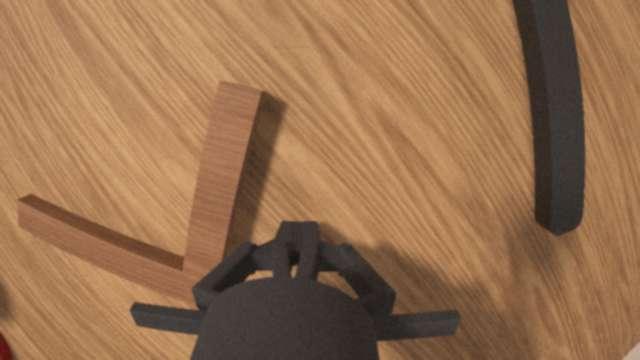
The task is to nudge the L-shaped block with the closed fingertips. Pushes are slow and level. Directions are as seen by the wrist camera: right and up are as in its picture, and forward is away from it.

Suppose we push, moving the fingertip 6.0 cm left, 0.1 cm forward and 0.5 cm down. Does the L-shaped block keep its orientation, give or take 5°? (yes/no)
yes

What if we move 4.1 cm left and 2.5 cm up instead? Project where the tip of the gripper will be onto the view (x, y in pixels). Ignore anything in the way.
(223, 181)
